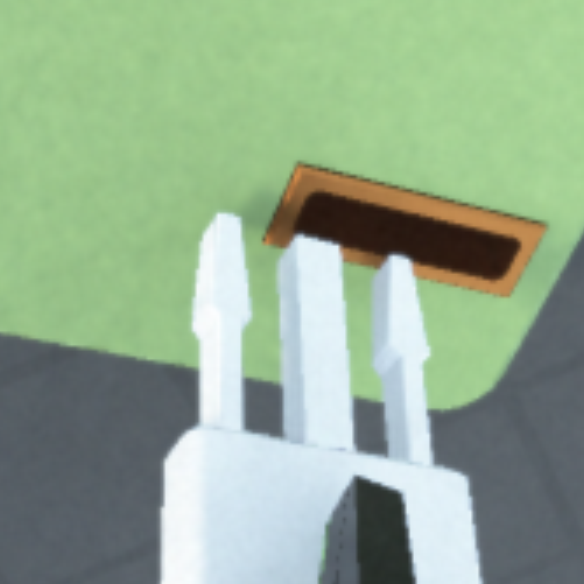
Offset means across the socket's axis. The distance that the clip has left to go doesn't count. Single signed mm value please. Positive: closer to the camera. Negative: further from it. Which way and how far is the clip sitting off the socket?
3.8

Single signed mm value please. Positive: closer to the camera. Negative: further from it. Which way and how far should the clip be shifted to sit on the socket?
-3.8

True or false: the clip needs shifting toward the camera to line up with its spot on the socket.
False

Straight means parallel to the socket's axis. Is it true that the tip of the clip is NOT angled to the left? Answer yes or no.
yes

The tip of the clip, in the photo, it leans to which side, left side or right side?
right

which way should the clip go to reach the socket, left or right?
right

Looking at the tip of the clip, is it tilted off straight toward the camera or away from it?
Toward
